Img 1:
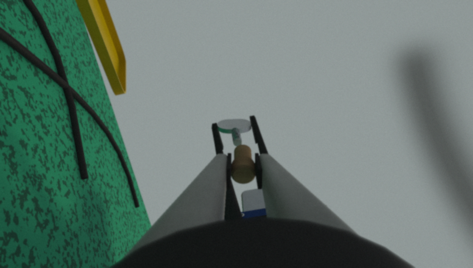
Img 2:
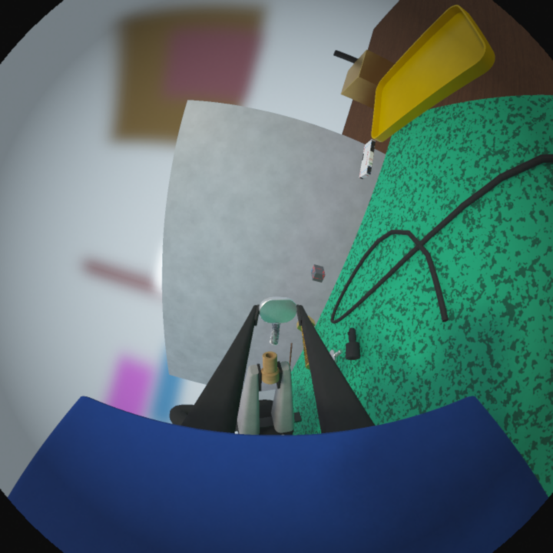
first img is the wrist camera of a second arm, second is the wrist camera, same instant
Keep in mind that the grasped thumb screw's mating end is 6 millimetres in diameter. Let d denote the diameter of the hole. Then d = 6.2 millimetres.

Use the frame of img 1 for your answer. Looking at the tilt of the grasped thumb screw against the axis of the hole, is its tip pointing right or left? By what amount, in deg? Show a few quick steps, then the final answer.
Tip at (237, 142)
30 mm back along its center line: (233, 123)
If it were straight, that would be at (237, 120)
The difference has a component of 3.8 px left
At about 1.35 px/mm, that's 3.8 / 1.35 = 2.8 mm
Its tail end leans asin(2.8 / 30) = 5° that way, so its tip points right
Final answer: 5 degrees right
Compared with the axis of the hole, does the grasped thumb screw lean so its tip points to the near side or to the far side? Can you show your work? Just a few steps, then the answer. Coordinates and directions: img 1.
Tip at (237, 142)
30 mm back along its center line: (233, 123)
If it were straight, that would be at (237, 120)
The difference has a component of 3.1 px to the far side
At about 1.18 px/mm, that's 3.1 / 1.18 = 2.6 mm
Its tail end leans asin(2.6 / 30) = 5° that way, so its tip points to the near side
Final answer: near side
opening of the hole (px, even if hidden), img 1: (242, 151)
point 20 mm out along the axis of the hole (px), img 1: (242, 134)
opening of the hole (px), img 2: (269, 355)
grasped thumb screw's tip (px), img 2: (274, 342)
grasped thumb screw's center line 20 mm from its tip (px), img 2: (277, 318)
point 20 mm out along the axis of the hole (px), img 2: (269, 331)
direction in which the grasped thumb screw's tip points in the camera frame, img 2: [-0.11, 0.94, 0.31]
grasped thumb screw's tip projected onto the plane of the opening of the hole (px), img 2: (274, 355)
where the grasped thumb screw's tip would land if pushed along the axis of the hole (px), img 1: (237, 151)
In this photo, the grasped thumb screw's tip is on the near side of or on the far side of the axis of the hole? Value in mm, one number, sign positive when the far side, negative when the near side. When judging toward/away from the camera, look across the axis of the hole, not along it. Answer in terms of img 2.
+0.1
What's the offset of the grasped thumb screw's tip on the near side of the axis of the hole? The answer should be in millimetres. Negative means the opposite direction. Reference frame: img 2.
-0.1
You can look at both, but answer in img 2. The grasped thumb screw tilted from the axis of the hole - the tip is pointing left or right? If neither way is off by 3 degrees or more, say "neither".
left
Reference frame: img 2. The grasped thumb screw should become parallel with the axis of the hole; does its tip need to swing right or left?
right
